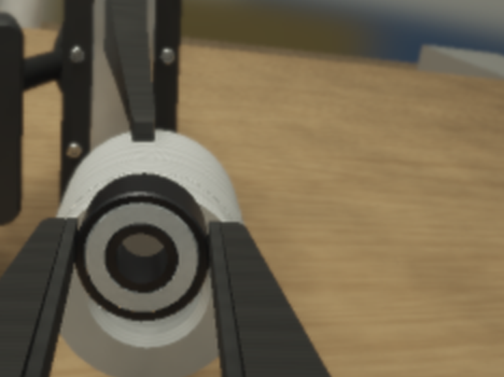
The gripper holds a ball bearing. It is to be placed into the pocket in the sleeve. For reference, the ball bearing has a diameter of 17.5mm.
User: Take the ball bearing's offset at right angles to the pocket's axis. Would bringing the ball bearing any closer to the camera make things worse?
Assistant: Yes
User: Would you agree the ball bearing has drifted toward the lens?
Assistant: Yes
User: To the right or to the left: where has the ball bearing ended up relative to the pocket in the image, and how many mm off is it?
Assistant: To the left, 1 mm
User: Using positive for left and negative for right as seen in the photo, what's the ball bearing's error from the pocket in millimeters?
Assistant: +1 mm
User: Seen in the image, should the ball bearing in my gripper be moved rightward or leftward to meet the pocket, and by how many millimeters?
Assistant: Rightward, 1 mm
